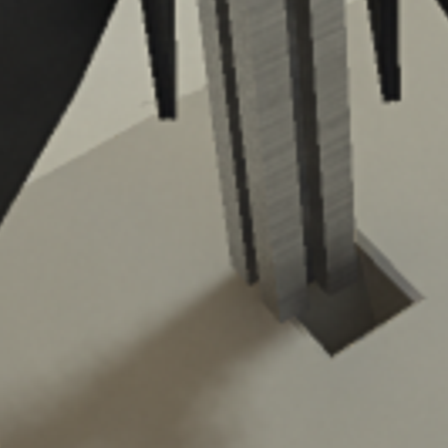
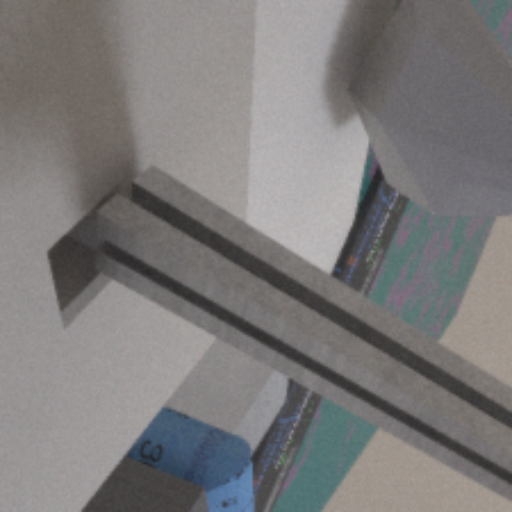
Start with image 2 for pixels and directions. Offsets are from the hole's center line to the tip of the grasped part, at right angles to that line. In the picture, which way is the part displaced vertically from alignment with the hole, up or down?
Up
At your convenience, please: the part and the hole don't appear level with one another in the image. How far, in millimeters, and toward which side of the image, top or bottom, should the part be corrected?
Toward the bottom, 6 mm
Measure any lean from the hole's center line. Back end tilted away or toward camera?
away
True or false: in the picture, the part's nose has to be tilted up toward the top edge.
False
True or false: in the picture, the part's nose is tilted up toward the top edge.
True
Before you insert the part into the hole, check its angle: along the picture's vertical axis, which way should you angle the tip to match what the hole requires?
Down
